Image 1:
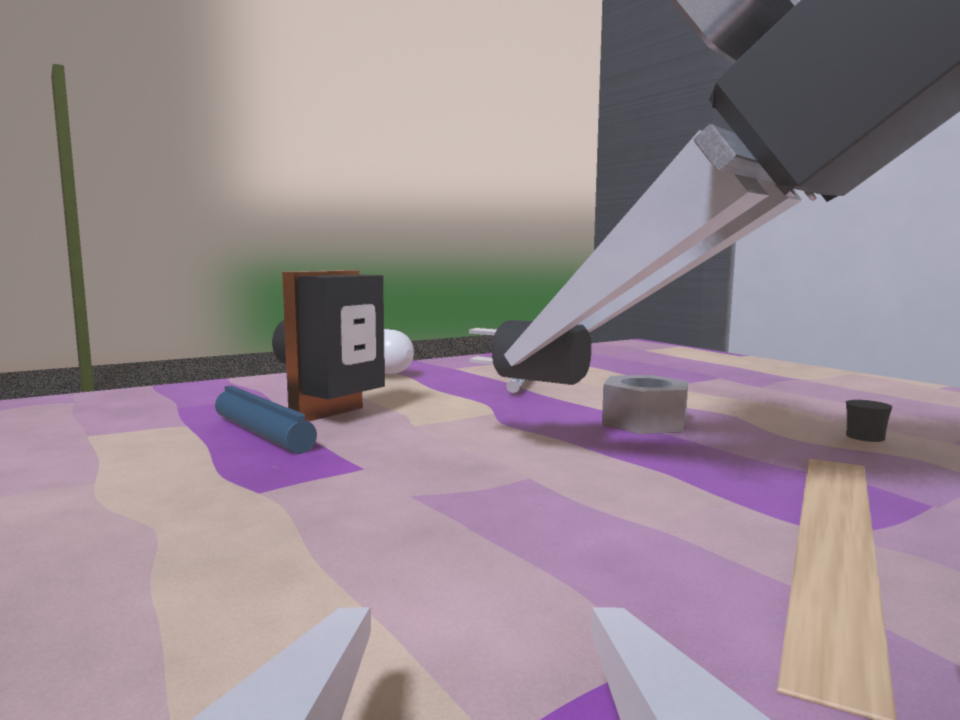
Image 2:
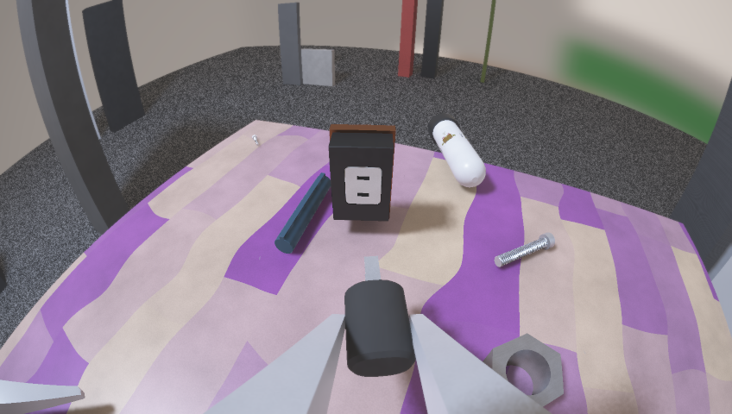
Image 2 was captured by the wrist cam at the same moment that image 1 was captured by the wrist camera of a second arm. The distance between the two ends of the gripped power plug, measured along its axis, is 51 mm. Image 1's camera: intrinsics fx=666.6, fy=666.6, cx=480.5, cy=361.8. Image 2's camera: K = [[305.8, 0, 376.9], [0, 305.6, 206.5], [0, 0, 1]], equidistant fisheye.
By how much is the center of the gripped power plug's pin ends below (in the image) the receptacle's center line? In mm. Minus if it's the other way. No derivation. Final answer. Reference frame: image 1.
-1

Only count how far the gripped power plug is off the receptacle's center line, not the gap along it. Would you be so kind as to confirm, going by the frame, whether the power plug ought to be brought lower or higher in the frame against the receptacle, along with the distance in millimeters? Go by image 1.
Lower, 1 mm

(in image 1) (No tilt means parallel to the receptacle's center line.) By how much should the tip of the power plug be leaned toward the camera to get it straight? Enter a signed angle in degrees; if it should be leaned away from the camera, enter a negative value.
-5°

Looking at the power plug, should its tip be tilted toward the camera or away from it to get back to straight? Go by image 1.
away

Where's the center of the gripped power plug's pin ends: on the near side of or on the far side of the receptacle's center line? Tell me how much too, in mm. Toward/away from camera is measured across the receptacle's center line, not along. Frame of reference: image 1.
far side, 6 mm

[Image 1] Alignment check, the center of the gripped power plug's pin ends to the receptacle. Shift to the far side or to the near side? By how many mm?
near side, 6 mm
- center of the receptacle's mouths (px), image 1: (359, 334)
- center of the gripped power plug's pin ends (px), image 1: (472, 344)
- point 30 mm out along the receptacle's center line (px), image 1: (405, 339)
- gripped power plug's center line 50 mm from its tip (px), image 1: (579, 354)
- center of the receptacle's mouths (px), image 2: (363, 186)
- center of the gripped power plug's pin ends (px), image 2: (371, 265)
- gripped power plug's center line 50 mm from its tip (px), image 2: (381, 365)
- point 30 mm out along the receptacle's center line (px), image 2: (361, 218)
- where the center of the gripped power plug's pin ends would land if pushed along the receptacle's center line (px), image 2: (372, 187)
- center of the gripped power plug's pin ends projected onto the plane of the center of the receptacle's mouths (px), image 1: (368, 333)
